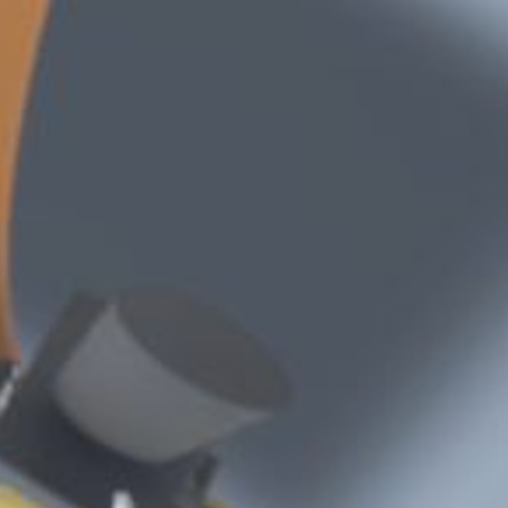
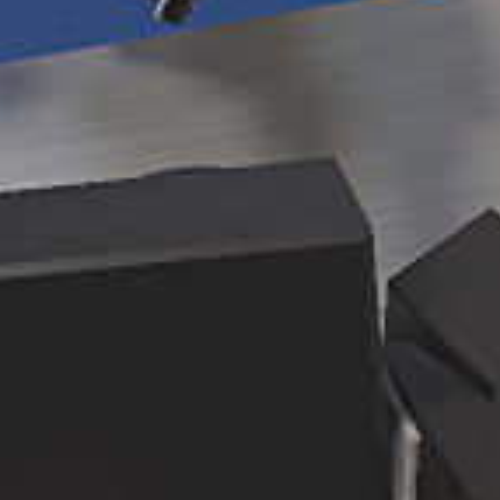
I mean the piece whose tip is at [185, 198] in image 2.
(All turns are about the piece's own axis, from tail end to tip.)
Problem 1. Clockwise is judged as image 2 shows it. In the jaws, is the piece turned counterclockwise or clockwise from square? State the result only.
counterclockwise
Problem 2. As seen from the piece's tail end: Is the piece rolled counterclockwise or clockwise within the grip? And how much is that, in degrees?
counterclockwise, 6 degrees
